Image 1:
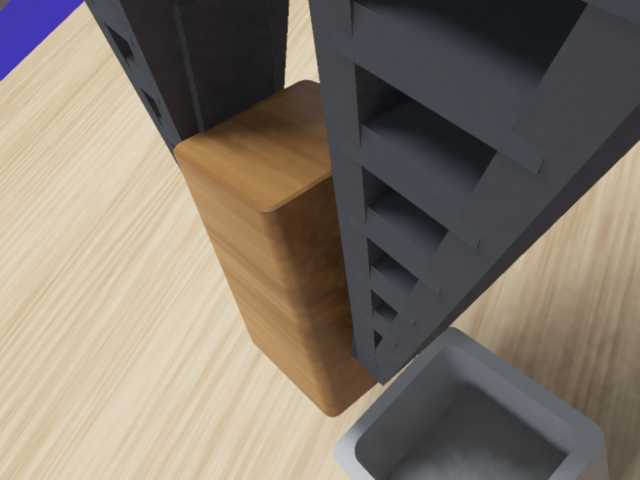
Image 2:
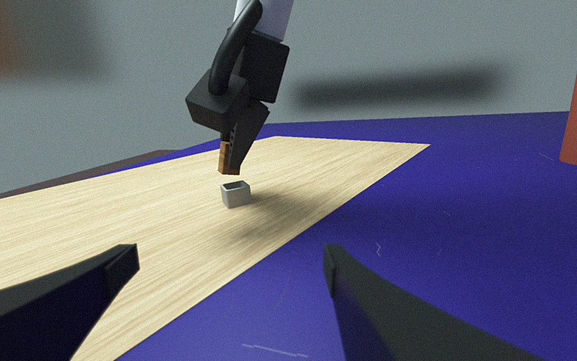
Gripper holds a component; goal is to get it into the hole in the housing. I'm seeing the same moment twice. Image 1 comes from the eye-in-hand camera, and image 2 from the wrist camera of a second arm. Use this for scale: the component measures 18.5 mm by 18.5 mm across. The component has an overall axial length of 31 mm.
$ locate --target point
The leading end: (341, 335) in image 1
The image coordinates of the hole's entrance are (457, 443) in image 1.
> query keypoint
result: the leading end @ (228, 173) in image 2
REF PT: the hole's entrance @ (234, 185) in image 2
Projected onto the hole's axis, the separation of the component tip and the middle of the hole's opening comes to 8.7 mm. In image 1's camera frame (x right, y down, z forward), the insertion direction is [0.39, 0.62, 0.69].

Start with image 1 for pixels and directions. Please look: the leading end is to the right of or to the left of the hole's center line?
left
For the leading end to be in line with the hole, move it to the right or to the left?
right
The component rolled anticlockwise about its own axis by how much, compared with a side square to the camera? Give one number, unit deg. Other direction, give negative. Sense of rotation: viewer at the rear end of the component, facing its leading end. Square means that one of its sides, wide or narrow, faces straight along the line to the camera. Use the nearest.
29
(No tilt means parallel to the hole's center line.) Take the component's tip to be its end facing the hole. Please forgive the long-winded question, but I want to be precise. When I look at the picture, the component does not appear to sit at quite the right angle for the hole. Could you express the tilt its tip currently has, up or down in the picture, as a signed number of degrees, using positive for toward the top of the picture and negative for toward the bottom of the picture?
-9°
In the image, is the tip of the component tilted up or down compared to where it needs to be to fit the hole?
down
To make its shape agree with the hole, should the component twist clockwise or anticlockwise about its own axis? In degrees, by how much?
clockwise, 1°
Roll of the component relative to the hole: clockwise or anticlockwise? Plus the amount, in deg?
anticlockwise, 1°
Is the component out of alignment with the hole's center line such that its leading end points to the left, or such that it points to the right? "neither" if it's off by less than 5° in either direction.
left
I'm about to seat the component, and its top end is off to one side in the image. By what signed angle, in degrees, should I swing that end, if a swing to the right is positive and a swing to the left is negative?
-11°
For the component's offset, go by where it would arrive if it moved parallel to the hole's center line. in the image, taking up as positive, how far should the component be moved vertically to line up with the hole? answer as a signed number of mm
-13 mm
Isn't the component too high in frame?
Yes
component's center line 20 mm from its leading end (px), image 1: (310, 218)
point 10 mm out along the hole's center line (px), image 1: (437, 410)
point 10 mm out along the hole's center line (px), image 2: (233, 175)
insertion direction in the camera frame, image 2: [0.07, 0.95, 0.30]
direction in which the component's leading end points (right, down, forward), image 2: [-0.16, 0.97, 0.19]
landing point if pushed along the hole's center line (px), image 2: (229, 181)
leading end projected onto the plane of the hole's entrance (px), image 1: (363, 364)
